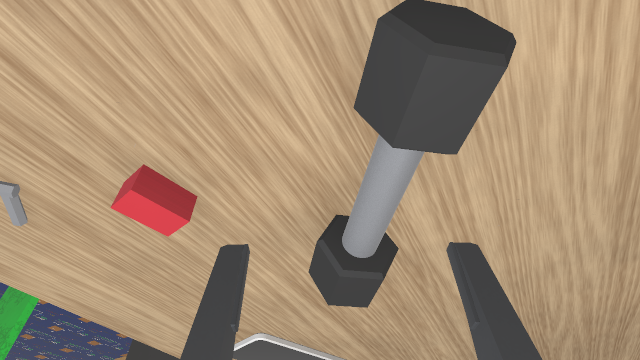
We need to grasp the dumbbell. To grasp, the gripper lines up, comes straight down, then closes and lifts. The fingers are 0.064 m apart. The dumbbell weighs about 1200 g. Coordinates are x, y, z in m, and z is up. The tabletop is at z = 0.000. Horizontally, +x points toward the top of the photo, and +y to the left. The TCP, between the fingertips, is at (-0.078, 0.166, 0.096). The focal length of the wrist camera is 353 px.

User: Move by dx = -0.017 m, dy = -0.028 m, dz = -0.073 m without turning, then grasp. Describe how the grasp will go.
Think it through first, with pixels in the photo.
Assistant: Open fingertips: (328, 143) and (455, 142)
Their height above the table: 0.023 m
Way in: clear.
The fingers overlap it by 0.013 m from their tips.
Width at the pads: 0.024 m
Once gripped, the pads press on it about 5° from head-on.
Weight: about 1200 g
Center of mass: (380, 192), 0.035 m horizontally from the middle of where it's gripped
That's more twist than the pads can resist.
Answer: It swings in the fingers, since they grip too far from its center of mass.
